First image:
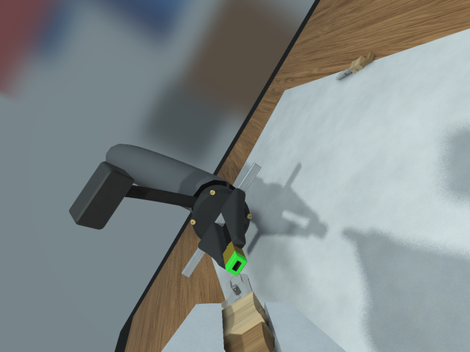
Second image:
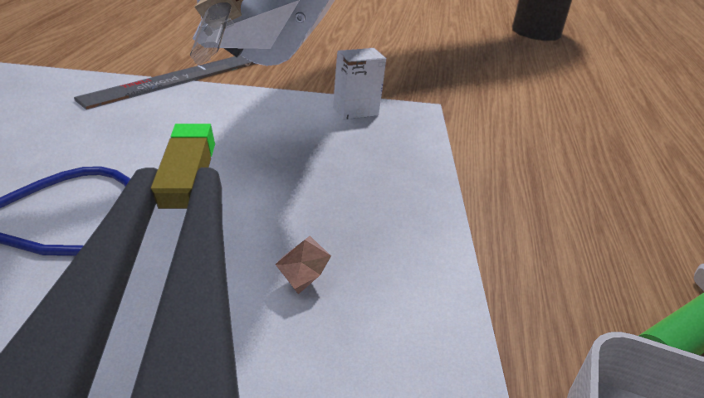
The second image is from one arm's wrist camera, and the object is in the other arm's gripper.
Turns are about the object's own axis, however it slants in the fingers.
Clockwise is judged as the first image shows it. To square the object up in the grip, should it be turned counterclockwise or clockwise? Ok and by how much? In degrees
32° clockwise
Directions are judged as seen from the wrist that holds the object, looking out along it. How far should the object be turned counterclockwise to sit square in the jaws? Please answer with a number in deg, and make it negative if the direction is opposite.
-32
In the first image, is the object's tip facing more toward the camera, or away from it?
Away
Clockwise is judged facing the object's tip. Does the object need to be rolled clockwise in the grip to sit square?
No
